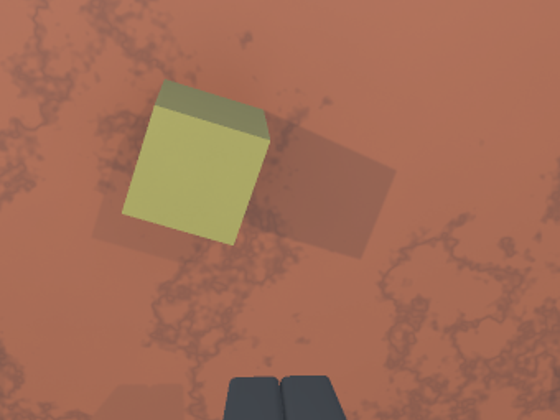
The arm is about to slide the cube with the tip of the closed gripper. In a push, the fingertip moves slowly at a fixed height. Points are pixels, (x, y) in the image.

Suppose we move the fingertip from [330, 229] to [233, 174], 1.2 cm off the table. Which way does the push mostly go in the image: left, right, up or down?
left

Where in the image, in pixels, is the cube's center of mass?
[197, 158]

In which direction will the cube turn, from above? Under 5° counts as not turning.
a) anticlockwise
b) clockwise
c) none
c
